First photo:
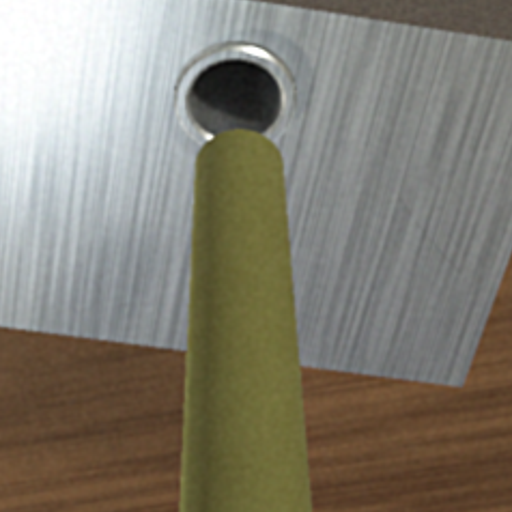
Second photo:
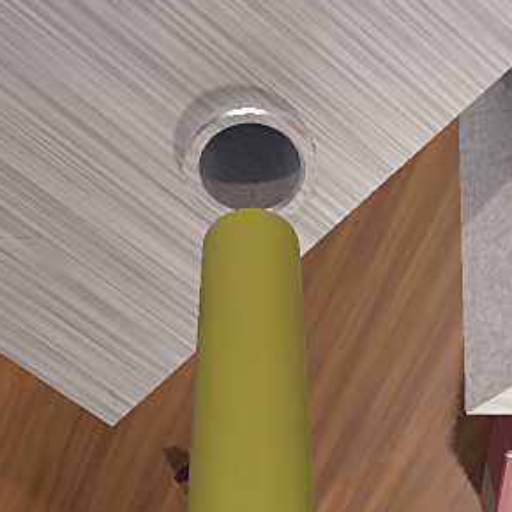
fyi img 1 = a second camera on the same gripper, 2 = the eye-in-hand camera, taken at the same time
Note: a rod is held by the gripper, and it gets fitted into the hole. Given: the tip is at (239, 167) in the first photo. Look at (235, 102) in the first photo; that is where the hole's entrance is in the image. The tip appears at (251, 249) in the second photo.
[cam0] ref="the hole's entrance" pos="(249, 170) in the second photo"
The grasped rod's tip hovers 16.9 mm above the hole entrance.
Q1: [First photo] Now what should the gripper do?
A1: It's lined up and straight, so guide it straight in.
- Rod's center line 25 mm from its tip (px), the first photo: (241, 297)
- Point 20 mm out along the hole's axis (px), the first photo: (236, 184)
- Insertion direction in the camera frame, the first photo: [0.00, -0.50, 0.87]
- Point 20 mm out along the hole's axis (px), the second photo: (249, 261)
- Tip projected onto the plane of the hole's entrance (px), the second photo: (251, 173)
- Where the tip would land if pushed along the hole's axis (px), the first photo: (237, 100)
